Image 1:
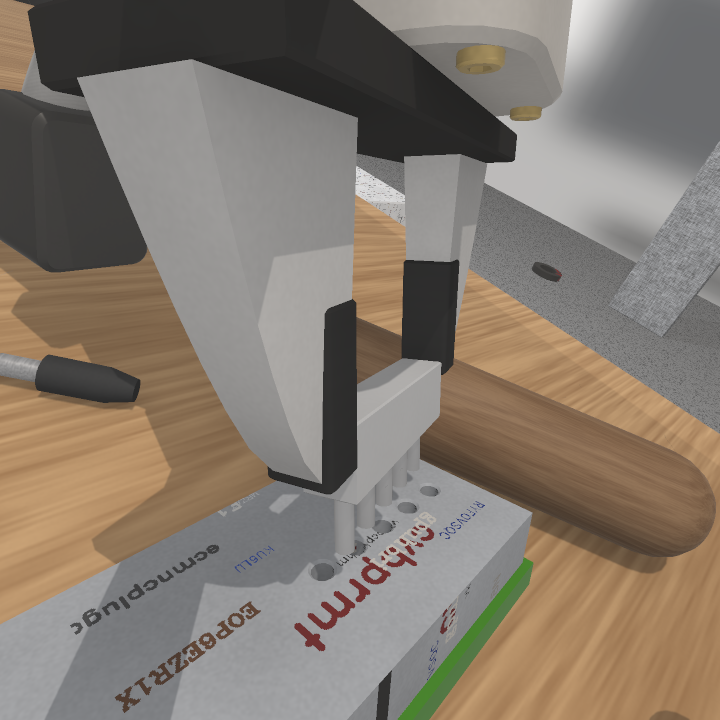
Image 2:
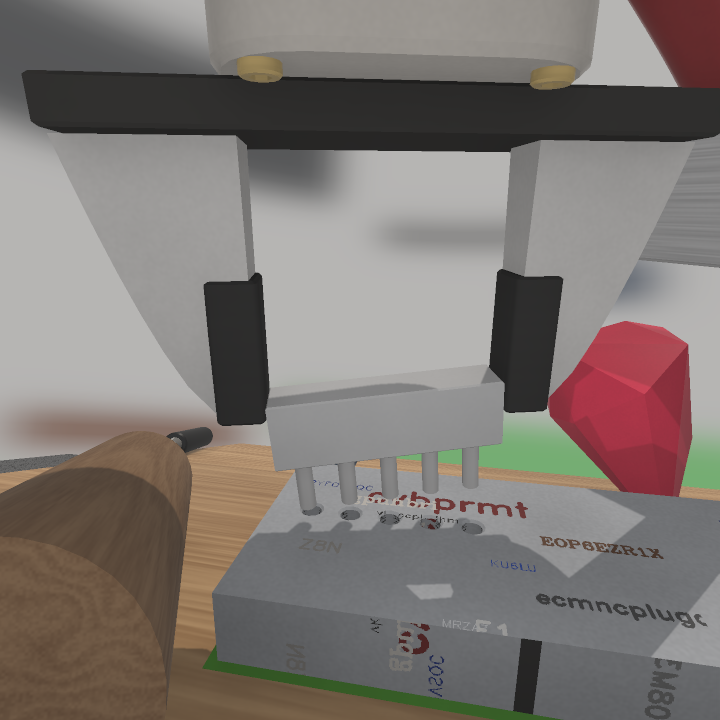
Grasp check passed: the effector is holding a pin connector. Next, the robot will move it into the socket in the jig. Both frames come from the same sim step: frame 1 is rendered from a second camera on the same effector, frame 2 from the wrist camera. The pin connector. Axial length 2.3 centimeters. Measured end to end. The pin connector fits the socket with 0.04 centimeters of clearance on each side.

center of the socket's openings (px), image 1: (382, 524)
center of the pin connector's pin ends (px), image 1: (383, 502)
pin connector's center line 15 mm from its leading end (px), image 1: (384, 428)
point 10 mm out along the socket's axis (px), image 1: (385, 480)
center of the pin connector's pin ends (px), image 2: (390, 494)
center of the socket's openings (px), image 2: (389, 517)
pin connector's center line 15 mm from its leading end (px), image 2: (386, 426)
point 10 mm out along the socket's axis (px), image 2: (391, 471)
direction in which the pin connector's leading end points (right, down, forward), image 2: [0.07, 0.93, 0.36]
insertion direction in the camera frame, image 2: [-0.01, 0.97, 0.25]
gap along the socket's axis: 0.0051 m
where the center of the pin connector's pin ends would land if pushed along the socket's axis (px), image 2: (389, 517)
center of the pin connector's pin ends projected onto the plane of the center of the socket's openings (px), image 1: (382, 524)

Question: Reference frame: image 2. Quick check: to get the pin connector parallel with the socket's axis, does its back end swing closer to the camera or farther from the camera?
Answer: farther

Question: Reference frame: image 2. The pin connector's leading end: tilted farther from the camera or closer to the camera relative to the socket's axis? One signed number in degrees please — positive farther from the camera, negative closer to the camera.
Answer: 6

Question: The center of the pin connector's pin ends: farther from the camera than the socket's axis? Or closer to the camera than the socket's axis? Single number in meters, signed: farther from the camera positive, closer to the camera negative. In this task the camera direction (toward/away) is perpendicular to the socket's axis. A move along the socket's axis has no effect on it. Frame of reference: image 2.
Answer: -0.0001

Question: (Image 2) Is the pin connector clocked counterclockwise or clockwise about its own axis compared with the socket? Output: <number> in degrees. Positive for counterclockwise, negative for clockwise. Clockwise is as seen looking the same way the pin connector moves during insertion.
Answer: 16

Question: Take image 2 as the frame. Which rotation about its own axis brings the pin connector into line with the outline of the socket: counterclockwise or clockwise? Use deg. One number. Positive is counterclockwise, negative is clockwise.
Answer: -16

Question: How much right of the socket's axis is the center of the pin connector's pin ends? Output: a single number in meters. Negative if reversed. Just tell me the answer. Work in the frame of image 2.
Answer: 0.0000

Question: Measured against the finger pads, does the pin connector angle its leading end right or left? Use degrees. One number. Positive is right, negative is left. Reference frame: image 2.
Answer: 4

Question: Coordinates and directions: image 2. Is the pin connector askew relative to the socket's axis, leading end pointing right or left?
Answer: right

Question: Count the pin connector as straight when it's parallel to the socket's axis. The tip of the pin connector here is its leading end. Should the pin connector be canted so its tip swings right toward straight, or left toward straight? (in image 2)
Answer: Left
